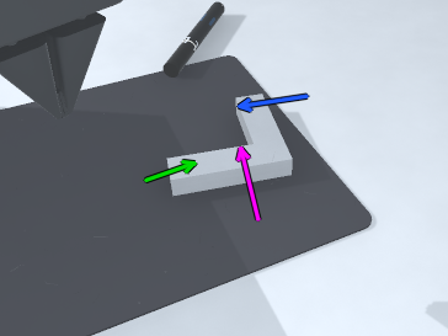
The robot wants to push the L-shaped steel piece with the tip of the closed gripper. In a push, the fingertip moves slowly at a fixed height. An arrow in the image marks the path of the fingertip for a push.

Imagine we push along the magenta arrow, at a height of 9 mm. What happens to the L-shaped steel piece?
It slides along with almost no turn.
